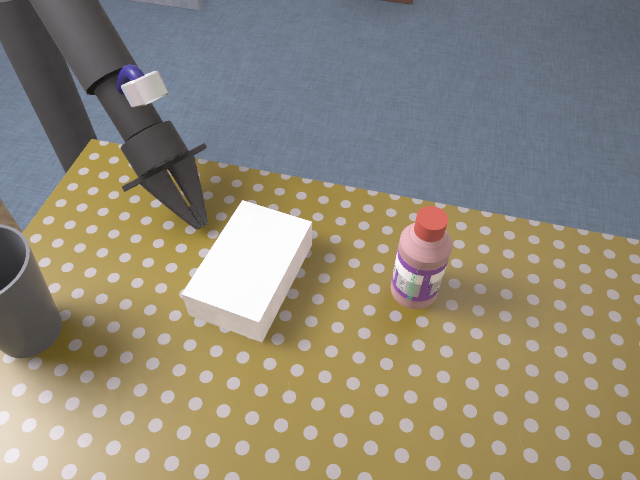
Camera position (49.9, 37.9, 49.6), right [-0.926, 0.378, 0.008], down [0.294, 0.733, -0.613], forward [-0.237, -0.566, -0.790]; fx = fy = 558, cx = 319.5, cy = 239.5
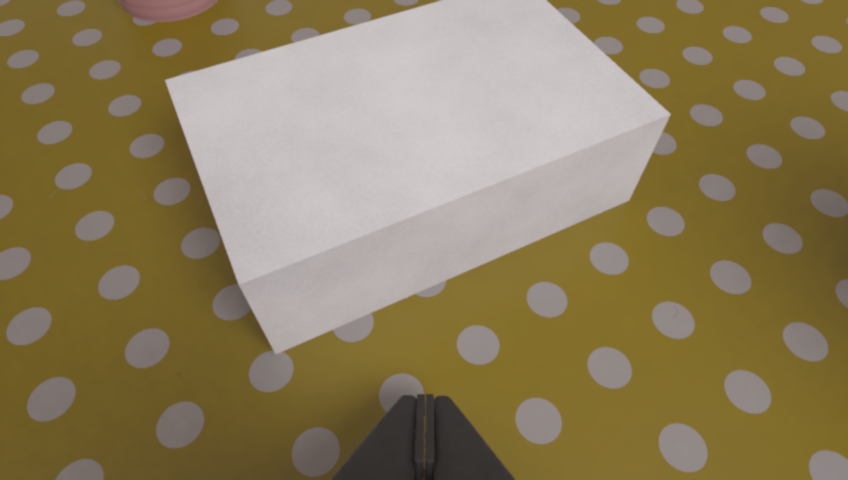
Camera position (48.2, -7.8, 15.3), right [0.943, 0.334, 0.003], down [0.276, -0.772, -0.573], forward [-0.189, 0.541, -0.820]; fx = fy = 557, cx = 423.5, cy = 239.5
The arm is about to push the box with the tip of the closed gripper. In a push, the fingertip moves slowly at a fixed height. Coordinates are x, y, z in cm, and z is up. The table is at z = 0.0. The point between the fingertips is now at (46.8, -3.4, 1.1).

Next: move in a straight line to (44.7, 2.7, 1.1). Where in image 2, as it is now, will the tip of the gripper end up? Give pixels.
(427, 213)

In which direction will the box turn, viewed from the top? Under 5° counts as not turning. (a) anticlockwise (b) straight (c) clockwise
b

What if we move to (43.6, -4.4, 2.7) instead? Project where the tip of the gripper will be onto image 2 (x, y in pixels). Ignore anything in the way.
(286, 383)
